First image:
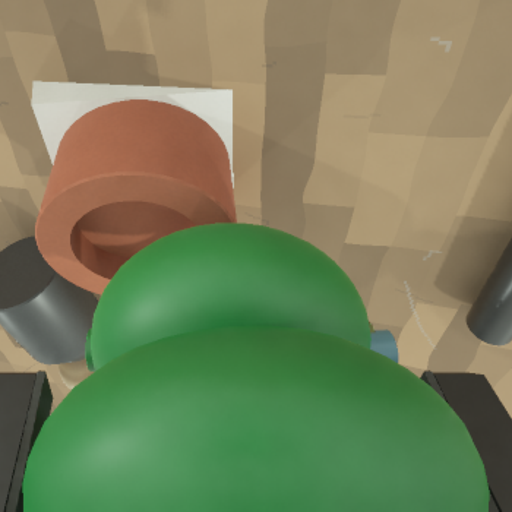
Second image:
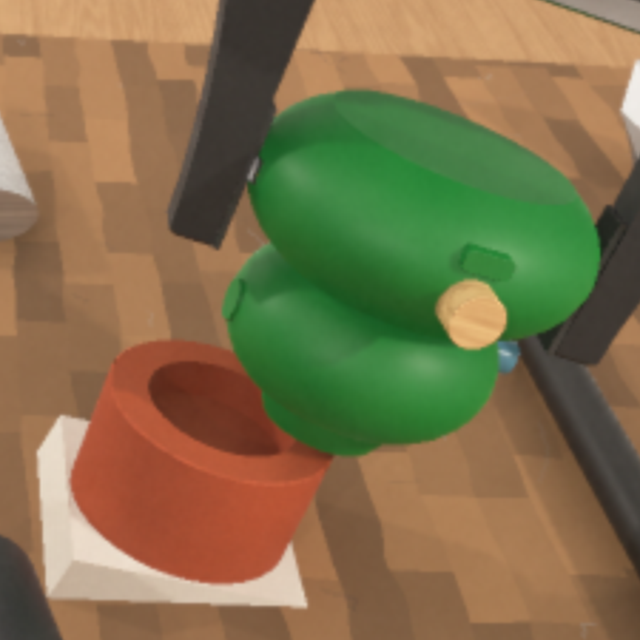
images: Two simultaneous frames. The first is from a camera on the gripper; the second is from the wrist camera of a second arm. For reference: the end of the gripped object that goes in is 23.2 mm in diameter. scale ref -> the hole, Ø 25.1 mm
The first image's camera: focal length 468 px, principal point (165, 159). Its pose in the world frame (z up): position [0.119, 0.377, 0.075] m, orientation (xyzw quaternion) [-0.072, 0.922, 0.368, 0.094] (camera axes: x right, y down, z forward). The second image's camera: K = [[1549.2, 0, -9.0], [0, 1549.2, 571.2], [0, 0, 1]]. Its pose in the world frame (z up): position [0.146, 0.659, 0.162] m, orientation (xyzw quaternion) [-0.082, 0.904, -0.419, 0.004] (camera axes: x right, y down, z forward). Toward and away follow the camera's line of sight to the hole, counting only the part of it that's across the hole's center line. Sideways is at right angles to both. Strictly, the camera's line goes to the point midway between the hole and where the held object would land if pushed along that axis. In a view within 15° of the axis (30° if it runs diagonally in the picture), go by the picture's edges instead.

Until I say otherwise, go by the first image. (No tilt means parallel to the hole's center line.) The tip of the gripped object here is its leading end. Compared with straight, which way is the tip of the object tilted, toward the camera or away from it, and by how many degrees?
Away from the camera, 5°
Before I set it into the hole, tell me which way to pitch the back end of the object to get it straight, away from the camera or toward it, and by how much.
Away from the camera by 5°
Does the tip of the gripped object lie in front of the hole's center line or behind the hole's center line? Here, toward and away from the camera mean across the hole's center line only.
behind
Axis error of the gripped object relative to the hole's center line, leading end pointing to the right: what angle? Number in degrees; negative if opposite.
-1
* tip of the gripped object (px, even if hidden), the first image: (217, 261)
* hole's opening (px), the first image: (137, 246)
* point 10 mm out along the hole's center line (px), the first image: (133, 293)
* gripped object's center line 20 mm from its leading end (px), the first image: (229, 363)
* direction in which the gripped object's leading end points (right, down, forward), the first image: [0.00, -0.60, 0.80]
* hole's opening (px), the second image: (223, 407)
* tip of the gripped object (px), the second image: (318, 423)
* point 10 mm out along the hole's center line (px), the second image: (246, 355)
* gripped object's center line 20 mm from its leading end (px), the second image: (372, 313)
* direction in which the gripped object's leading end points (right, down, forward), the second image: [-0.29, 0.78, 0.55]
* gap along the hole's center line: 2 mm
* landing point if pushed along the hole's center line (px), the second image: (312, 435)
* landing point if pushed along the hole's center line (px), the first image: (217, 250)
